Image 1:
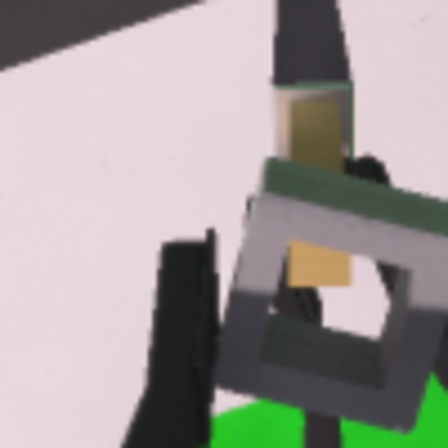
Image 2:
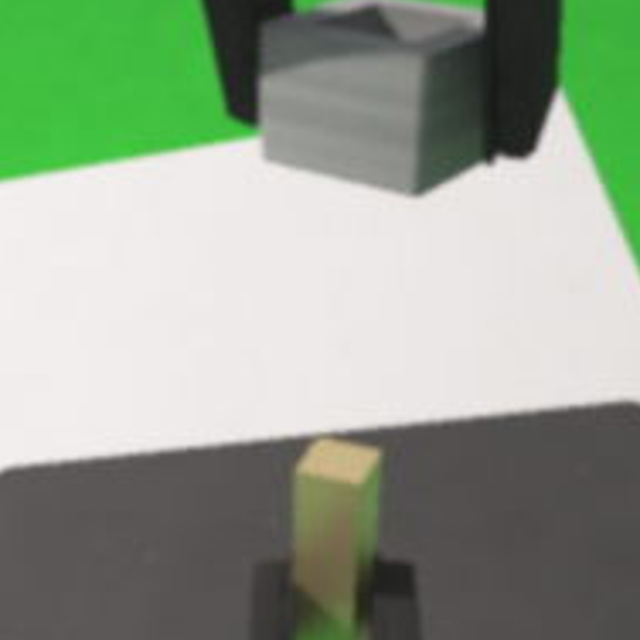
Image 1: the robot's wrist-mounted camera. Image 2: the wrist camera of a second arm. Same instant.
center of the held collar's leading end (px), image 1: (335, 269)
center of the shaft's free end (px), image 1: (320, 255)
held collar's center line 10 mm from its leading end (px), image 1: (337, 309)
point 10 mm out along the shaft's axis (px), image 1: (322, 287)
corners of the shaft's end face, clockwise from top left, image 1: (287, 224), (352, 224), (352, 285), (288, 286)
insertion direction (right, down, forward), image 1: [-0.01, -0.28, 0.96]
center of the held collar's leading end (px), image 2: (387, 155)
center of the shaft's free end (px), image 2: (338, 460)
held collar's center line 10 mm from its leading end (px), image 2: (392, 38)
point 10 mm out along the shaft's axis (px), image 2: (342, 371)
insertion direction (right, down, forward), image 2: [-0.03, 0.81, 0.59]
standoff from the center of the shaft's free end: 28 mm
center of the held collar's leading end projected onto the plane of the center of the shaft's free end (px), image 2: (371, 424)
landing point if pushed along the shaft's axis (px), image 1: (328, 181)
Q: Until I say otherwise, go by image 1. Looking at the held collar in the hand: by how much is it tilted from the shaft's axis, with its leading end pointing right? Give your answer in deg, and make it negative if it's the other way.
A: 1
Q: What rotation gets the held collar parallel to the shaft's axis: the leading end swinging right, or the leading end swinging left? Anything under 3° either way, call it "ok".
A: ok
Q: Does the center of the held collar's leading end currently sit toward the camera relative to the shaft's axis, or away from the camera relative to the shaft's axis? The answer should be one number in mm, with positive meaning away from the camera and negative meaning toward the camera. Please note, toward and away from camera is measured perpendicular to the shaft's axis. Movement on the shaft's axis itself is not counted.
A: -8
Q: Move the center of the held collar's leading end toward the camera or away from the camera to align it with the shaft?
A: away
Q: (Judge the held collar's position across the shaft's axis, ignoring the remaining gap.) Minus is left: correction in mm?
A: -1 mm
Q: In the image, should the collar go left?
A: Yes
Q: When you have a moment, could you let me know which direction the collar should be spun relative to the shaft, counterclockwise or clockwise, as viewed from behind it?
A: Counterclockwise
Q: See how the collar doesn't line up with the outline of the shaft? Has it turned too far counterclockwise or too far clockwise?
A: clockwise
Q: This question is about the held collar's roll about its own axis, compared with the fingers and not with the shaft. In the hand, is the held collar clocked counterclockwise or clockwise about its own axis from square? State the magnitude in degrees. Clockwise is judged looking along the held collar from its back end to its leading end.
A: clockwise, 15°
